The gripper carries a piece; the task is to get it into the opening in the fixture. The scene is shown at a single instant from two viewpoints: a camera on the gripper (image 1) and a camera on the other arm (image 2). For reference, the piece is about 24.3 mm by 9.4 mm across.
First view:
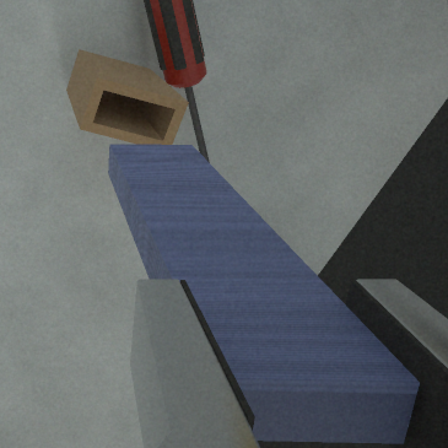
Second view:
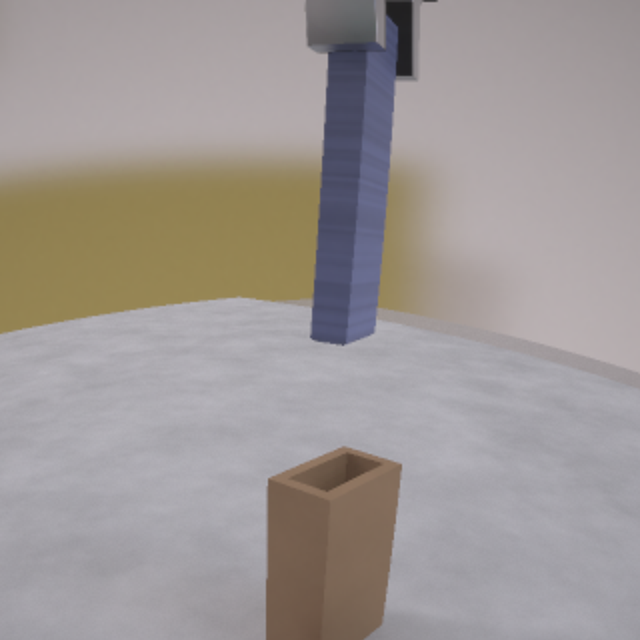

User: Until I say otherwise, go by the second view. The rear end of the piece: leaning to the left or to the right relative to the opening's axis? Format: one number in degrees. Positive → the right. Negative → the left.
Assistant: 3
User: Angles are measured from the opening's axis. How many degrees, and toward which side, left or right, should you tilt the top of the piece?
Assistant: 3 degrees, left
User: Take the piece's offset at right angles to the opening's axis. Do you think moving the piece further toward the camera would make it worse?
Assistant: No
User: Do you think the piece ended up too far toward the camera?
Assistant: No
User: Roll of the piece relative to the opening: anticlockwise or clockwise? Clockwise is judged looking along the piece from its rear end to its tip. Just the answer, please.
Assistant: anticlockwise
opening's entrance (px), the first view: (133, 116)
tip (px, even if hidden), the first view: (148, 158)
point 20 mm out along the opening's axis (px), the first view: (147, 134)
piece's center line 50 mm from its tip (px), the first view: (205, 246)
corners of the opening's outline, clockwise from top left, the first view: (103, 90), (175, 109), (163, 141), (92, 122)
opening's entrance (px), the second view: (337, 470)
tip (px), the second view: (344, 337)
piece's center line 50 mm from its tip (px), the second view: (358, 151)
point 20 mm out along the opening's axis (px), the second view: (341, 401)
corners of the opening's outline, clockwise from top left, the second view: (287, 478), (347, 452), (384, 463), (327, 491)
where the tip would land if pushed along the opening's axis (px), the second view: (337, 465)
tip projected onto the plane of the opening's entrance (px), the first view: (124, 119)
